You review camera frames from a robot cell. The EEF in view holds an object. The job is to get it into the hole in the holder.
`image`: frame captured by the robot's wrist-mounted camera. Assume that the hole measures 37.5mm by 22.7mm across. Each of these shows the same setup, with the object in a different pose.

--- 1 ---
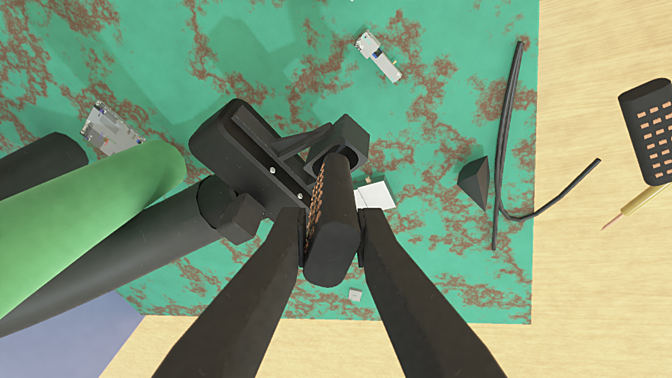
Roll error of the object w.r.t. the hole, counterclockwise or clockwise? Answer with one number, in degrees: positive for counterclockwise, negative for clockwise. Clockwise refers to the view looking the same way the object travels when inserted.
23
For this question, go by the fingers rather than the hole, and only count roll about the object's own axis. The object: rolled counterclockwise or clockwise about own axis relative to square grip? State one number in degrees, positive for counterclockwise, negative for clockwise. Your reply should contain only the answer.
-20
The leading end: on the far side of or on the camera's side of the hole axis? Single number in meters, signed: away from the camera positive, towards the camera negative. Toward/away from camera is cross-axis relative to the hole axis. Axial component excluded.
0.005
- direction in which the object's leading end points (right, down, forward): [-0.01, -0.38, 0.93]

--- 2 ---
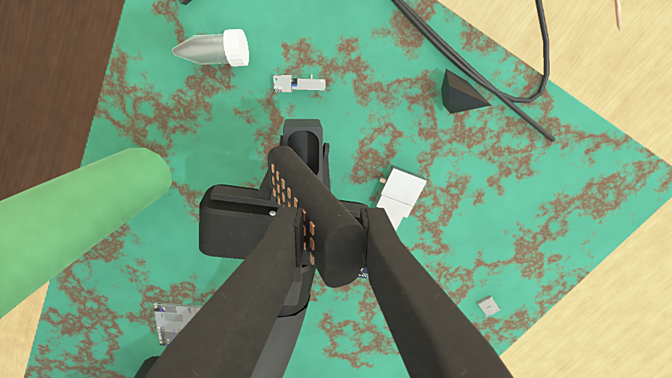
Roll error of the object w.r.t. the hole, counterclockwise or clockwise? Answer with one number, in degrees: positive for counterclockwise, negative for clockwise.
1
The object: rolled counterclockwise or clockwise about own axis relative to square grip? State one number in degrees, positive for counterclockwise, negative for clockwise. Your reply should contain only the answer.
-1
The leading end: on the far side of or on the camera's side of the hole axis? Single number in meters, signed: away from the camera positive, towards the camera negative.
0.008
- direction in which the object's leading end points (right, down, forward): [-0.40, -0.42, 0.81]

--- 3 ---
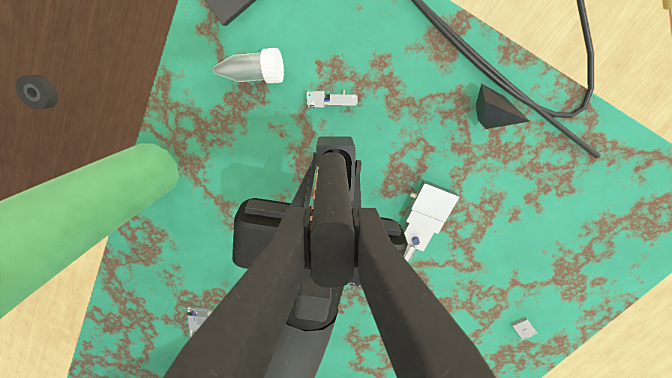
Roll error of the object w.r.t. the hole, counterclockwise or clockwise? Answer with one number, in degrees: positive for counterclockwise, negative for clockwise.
0
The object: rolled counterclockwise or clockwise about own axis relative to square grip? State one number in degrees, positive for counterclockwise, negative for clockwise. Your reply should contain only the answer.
0
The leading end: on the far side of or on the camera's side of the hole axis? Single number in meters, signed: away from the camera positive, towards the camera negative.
0.000
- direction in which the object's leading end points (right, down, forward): [-0.01, -0.38, 0.93]
